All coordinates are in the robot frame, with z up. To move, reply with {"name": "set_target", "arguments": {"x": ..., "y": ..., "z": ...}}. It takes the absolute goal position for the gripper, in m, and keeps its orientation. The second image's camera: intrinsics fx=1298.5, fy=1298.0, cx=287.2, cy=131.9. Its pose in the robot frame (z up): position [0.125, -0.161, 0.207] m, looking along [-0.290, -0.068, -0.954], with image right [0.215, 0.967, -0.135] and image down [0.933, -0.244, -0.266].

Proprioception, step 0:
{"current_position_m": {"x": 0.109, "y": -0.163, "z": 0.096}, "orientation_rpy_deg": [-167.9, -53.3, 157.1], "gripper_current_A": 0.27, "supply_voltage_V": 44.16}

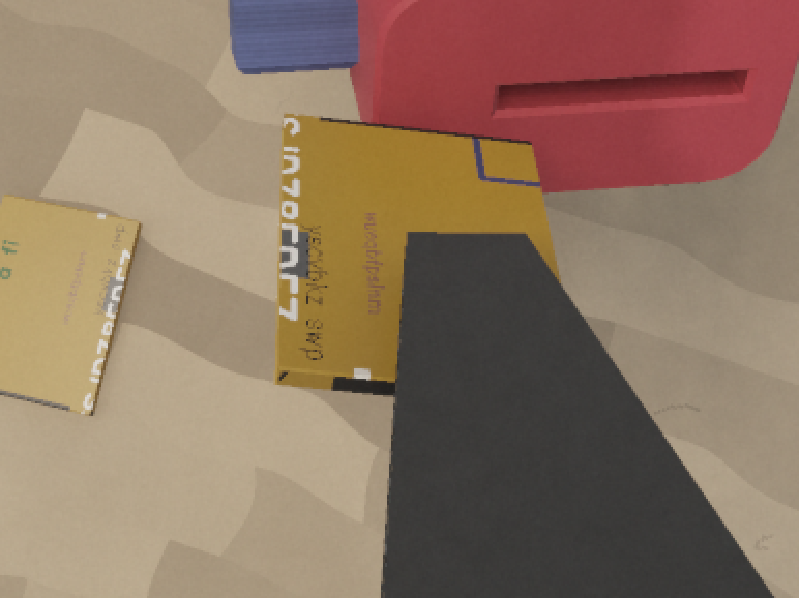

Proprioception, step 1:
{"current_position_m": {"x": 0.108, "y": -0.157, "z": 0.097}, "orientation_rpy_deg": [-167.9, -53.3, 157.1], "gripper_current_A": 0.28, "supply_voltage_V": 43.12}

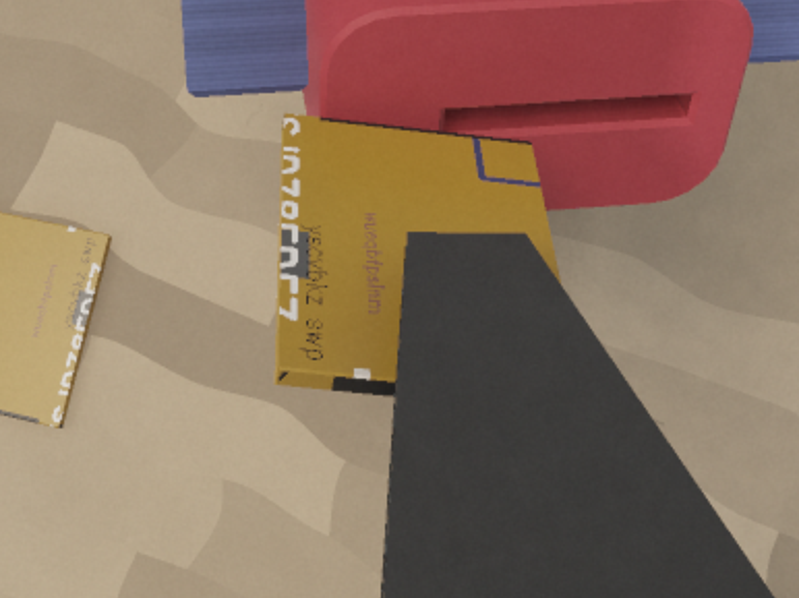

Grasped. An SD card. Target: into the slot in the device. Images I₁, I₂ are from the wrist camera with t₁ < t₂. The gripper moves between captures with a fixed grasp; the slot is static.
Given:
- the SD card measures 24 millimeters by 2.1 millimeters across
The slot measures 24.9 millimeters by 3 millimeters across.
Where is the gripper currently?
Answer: {"x": 0.108, "y": -0.157, "z": 0.097}
